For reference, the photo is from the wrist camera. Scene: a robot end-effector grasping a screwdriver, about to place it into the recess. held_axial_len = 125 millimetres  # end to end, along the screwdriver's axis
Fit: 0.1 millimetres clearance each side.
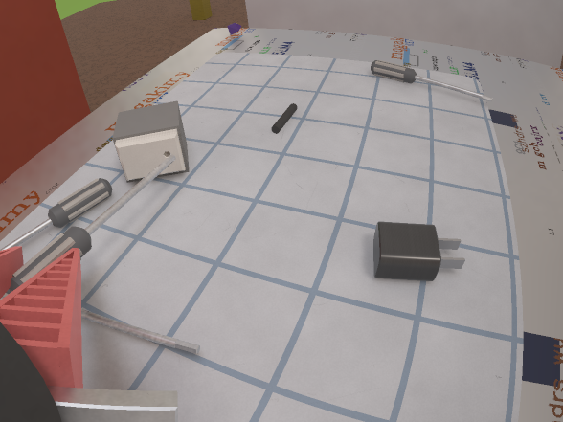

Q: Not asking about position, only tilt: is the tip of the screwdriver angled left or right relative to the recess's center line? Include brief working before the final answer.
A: Tip at (173, 157)
50 mm back along its center line: (121, 202)
If it were straight, that would be at (174, 210)
The difference has a component of 54.5 px left
At about 1.93 px/mm, that's 54.5 / 1.93 = 28.2 mm
Its rear end leans asin(28.2 / 50) = 34° that way, so its tip points right
Final answer: Right
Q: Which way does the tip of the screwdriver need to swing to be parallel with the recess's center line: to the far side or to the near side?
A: Far side
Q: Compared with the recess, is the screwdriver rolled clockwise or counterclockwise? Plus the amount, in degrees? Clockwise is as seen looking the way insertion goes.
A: Hard to tell from this view: somewhere between 17° clockwise and 25° counterclockwise. I'd look again from closer, or from another side.
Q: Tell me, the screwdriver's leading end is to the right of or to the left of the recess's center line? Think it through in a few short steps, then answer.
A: Tip at (173, 157), recess at (167, 154)
Gap along the axis ≈ 11.8 mm
Pushed straight in, it lands at (173, 146)
Its miss has a component of 6.1 px right
Scale that way ≈ 1.56 px/mm
Offset = 6.1 / 1.56 = 3.9 mm
Final answer: Right
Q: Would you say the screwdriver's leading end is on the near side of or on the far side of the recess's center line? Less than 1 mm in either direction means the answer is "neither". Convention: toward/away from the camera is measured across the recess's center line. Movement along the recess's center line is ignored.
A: Near side
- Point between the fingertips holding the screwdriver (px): (47, 259)
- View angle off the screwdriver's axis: 47°
